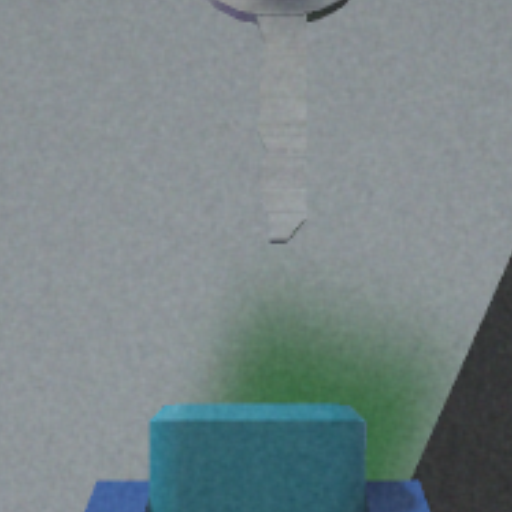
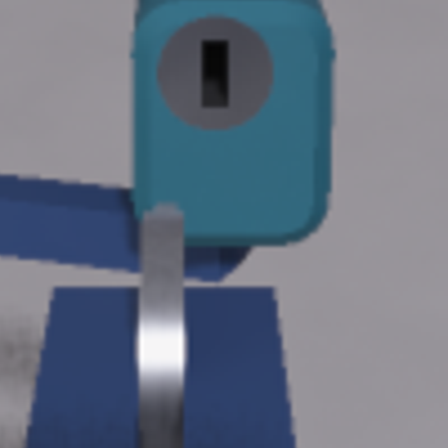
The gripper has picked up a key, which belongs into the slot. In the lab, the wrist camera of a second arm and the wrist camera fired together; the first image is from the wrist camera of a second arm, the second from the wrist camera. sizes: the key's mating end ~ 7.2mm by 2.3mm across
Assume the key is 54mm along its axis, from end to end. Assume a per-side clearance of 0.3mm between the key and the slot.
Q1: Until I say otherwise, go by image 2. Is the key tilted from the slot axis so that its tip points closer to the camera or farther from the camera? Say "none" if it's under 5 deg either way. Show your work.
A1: If it were straight, the key would be seen about 18° from end-on
It's seen about 18° from end-on
Its tail end leans 18 - 18 = 0°
Final answer: none
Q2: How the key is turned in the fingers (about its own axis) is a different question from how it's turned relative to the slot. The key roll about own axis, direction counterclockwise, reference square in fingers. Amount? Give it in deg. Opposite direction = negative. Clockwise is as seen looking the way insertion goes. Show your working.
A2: Across its tip, its midline runs from [155, 214] to [177, 214]
Square in the fingers, that would run from [155, 214] to [177, 214]
So it's rolled about 0°
Final answer: 0
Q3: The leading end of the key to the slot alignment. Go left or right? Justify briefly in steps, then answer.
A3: Tip at [166, 214], slot at [215, 73]
Gap along the axis ≈ 21.5 mm
Pushed straight in, it lands at [168, 155]
Its miss has a component of 49.1 px left
Scale that way ≈ 8.72 px/mm
Offset = 49.1 / 8.72 = 5.6 mm
Final answer: Right
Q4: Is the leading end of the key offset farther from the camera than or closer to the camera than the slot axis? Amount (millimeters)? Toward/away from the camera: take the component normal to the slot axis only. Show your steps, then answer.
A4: Image 2: tip at [166, 214], slot at [215, 73]
Image 1: tip at [278, 241], slot at [208, 406]
Let g be the gap along the axis, d the offset away from image 2's camera, and s the offset to the right in image 2
s ≈ -5.6 mm
In image 2 it looks 14.0 mm out along the axis: 0.24 g + 0.97 d + 0.06 s = 14.0
In image 1 it looks 21.7 mm out along the axis: 1.0 g - 0.03 s = 21.7
Solving: g = 21.5 mm, d = 9.5 mm
Final answer: 9.5 mm farther
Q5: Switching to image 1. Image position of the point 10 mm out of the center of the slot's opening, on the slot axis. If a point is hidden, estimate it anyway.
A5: [208, 333]
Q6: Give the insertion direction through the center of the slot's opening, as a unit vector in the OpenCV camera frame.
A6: [0.00, 1.00, 0.06]
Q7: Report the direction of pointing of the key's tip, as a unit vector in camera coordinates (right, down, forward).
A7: [0.00, 1.00, 0.06]
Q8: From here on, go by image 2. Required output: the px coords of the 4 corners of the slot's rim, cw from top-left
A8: [202, 39], [228, 39], [227, 107], [202, 107]
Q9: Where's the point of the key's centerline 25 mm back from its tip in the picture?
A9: [164, 301]
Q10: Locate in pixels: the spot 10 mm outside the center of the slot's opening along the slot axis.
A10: [217, 96]
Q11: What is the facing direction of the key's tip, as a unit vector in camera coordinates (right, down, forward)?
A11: [0.00, -0.39, 0.92]
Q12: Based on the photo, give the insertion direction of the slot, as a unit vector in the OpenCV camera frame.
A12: [0.00, -0.39, 0.92]
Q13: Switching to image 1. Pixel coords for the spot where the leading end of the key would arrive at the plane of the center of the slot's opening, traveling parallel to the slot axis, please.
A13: [278, 404]
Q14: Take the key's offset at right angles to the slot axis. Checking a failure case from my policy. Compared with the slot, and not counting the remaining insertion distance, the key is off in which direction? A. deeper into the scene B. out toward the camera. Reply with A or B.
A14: B
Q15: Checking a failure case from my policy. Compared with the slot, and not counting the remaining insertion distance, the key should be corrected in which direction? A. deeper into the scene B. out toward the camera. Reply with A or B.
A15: A
